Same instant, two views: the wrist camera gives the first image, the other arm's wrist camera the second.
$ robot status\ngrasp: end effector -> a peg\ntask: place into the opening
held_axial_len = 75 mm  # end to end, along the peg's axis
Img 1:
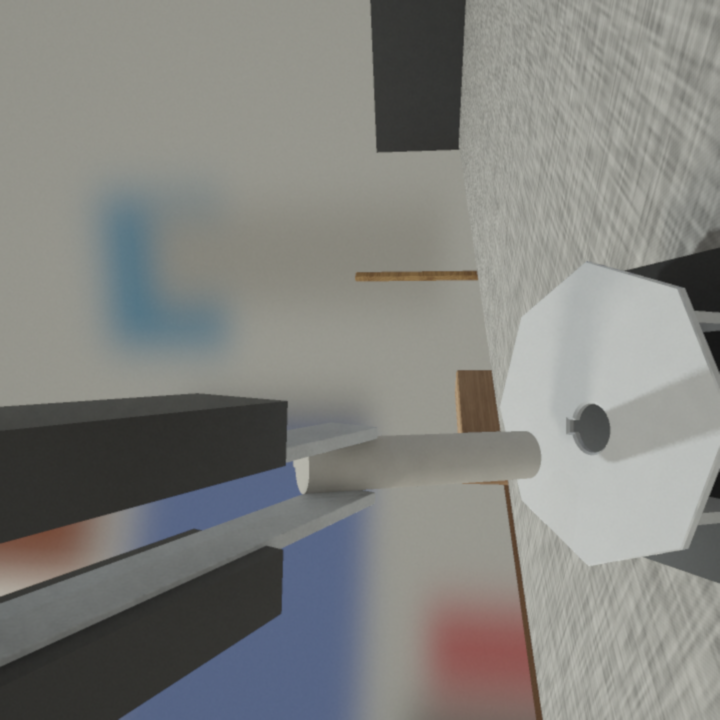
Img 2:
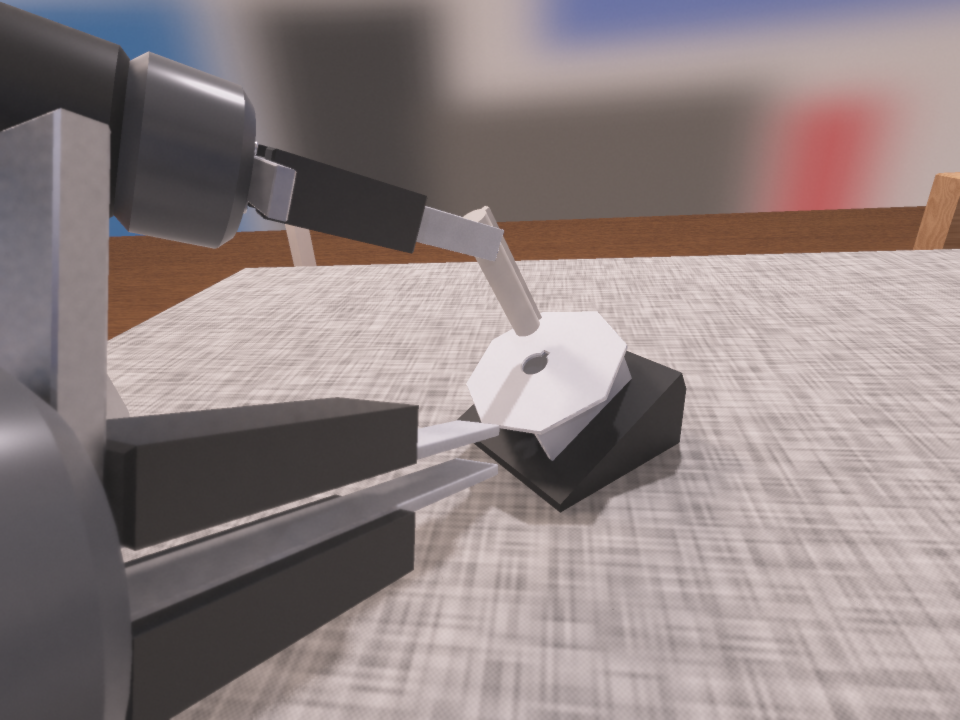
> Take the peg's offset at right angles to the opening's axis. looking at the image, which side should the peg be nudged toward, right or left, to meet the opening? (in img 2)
left

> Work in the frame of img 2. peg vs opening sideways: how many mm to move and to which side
6.1 mm, left

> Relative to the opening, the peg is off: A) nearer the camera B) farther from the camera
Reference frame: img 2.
B

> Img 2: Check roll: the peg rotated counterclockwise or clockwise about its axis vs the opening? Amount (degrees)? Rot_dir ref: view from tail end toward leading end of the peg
Clockwise, 3.9 deg
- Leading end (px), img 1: (526, 454)
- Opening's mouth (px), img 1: (590, 427)
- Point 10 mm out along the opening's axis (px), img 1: (564, 428)
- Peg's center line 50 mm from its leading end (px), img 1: (384, 461)
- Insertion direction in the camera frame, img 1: [0.94, 0.02, 0.34]
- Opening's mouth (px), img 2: (534, 363)
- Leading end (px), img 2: (527, 327)
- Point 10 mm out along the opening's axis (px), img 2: (528, 351)
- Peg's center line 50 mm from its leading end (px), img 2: (492, 258)
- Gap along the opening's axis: 16.0 mm
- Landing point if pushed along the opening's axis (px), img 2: (537, 346)
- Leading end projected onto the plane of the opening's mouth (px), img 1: (566, 453)
